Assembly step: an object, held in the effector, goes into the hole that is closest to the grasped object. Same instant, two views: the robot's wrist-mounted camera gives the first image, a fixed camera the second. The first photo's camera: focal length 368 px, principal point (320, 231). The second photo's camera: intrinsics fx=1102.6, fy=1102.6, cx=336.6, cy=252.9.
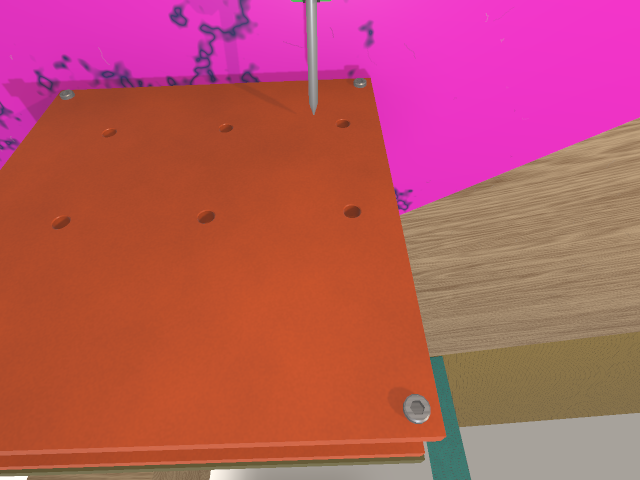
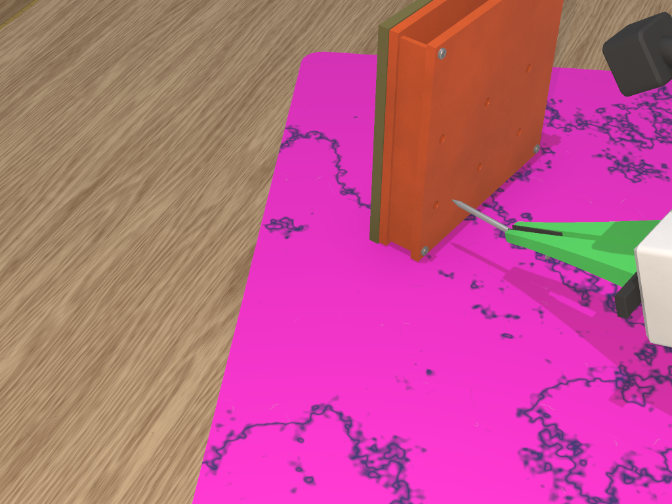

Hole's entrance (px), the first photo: (342, 123)
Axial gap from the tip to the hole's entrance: 3.7 mm
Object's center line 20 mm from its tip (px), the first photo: (312, 64)
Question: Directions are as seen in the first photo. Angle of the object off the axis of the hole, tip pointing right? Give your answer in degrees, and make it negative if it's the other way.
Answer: -1
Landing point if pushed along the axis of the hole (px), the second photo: (446, 197)
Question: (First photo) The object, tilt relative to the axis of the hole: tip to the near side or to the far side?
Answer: Near side
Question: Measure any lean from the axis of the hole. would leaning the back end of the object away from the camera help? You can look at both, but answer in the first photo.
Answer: no
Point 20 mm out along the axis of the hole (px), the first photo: (343, 76)
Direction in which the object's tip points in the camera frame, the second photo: [-0.77, -0.47, 0.43]
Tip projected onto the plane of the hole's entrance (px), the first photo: (314, 122)
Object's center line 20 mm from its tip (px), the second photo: (479, 214)
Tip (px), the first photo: (313, 114)
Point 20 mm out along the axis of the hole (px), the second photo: (464, 218)
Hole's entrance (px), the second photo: (436, 205)
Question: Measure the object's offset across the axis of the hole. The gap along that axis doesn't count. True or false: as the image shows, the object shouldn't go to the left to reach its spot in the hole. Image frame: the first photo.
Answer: True
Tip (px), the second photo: (452, 199)
